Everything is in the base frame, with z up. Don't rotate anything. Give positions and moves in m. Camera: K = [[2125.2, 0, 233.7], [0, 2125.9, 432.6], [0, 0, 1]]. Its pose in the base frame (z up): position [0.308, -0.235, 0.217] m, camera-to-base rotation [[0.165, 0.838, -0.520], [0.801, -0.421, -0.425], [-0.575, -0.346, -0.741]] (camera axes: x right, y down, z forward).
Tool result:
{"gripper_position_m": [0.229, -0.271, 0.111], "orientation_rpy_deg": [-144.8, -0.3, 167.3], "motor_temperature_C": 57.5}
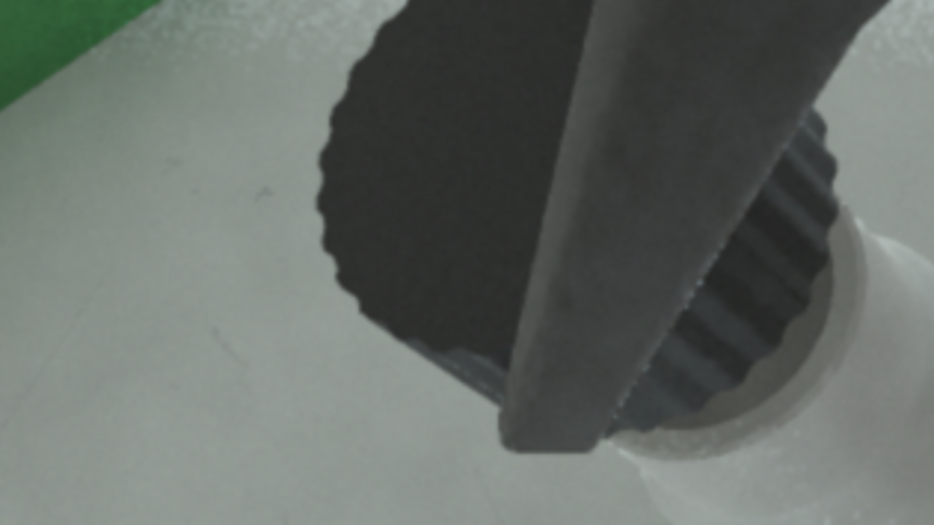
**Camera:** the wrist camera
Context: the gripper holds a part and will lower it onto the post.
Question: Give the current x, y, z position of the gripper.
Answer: [0.229, -0.271, 0.111]
